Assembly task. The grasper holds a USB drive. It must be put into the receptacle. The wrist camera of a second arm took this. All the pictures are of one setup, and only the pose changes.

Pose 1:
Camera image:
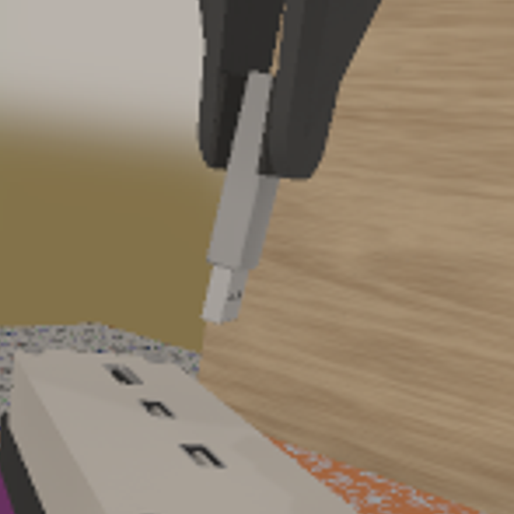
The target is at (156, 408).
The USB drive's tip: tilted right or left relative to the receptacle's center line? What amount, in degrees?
left, 4.5 degrees
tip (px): (219, 319)
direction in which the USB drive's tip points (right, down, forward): [-0.20, 0.94, 0.28]

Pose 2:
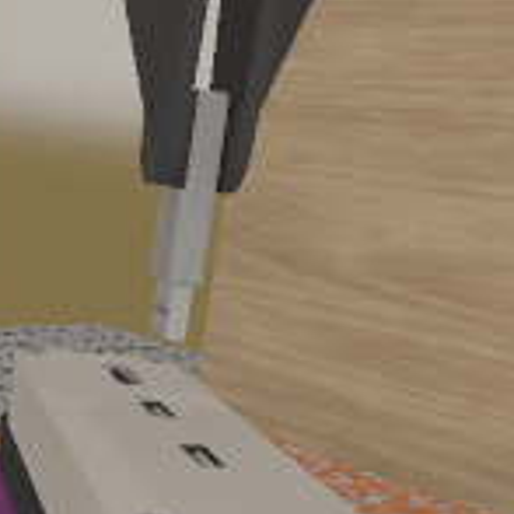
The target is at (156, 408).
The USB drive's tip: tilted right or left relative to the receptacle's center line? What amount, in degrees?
0.0 degrees
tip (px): (167, 335)
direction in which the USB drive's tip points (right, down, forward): [-0.13, 0.96, 0.26]

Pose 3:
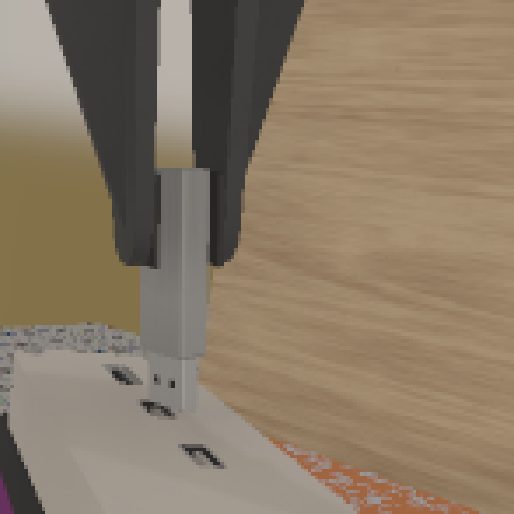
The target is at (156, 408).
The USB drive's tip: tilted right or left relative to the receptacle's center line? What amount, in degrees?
right, 7.4 degrees
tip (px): (172, 405)
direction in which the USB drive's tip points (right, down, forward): [0.00, 0.96, 0.28]

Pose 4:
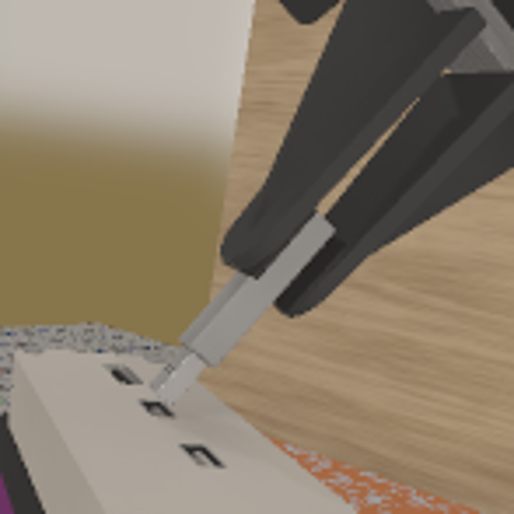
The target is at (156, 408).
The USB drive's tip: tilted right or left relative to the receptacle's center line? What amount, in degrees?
left, 33.1 degrees
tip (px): (159, 395)
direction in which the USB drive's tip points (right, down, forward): [-0.66, 0.75, 0.07]

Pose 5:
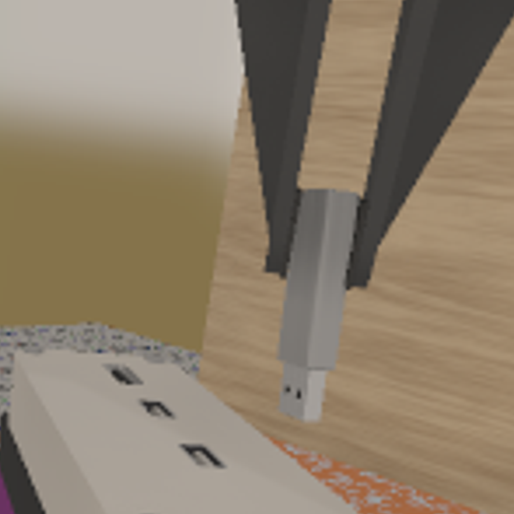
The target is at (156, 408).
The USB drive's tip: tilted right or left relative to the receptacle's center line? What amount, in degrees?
right, 2.5 degrees
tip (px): (298, 416)
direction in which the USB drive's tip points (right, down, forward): [-0.09, 0.98, 0.19]

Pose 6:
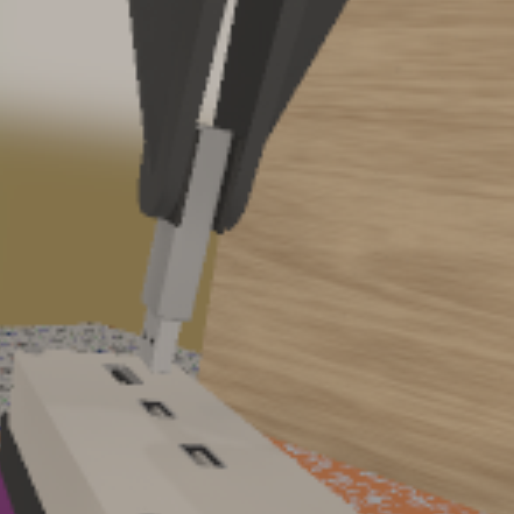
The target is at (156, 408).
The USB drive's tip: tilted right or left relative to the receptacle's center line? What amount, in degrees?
left, 4.1 degrees
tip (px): (153, 364)
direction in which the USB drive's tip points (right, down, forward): [-0.20, 0.92, 0.33]

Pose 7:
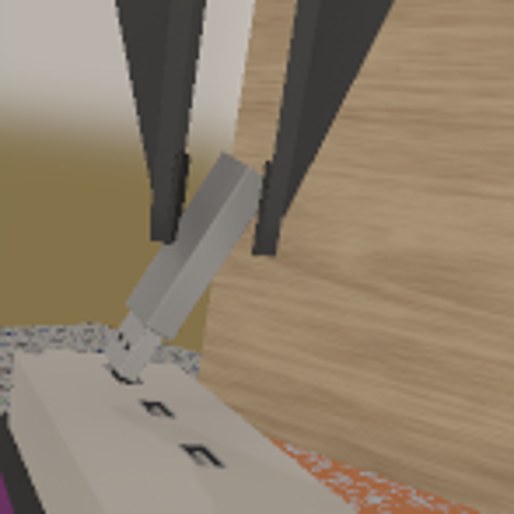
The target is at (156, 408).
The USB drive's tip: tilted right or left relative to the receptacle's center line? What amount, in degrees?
left, 25.1 degrees
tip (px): (118, 367)
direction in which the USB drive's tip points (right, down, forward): [-0.54, 0.81, 0.25]

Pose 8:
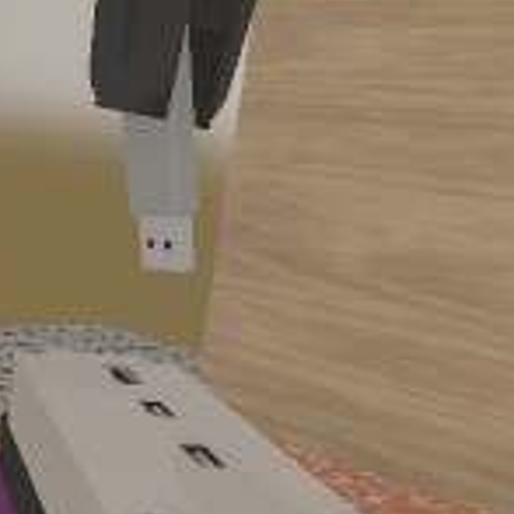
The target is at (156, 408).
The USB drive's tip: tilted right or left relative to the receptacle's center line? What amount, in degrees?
right, 12.0 degrees
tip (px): (168, 268)
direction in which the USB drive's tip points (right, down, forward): [0.09, 0.94, 0.34]
